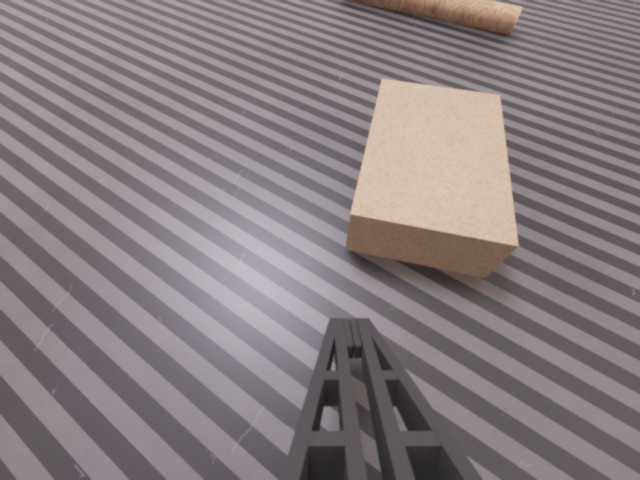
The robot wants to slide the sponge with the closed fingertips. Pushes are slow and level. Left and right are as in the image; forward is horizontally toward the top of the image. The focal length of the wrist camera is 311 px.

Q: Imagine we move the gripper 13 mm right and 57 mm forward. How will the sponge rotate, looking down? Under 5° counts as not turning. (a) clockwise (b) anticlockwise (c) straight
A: a
